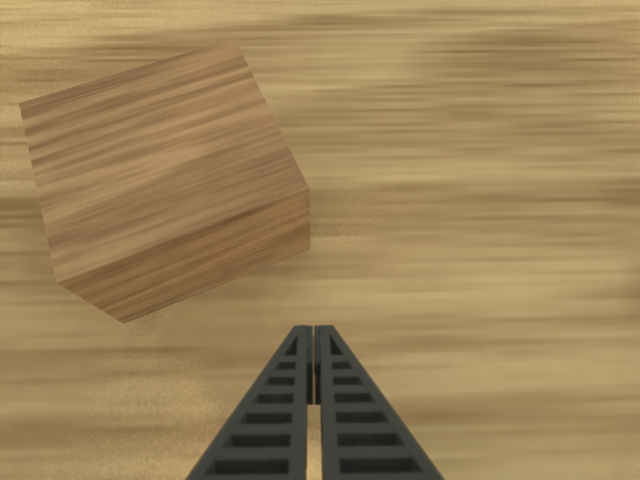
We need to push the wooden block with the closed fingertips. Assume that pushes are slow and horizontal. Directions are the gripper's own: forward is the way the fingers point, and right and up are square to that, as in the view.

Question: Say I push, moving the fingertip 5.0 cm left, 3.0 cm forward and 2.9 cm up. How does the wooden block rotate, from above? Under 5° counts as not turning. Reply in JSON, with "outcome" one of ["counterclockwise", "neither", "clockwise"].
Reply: {"outcome": "clockwise"}
